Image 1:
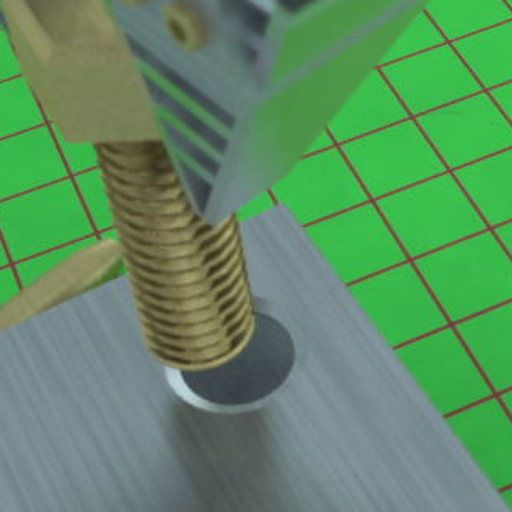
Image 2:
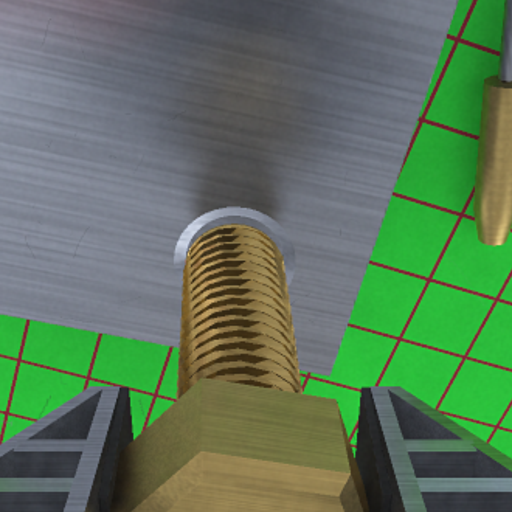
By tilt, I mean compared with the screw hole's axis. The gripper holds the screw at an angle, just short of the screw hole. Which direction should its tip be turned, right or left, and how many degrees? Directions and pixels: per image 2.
Right, 2 degrees
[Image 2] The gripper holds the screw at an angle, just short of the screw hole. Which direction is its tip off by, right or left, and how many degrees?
Left, 2 degrees
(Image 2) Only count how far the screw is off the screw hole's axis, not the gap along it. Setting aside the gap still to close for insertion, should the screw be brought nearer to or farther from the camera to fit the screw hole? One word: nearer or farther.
farther
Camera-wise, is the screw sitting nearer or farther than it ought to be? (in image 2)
nearer
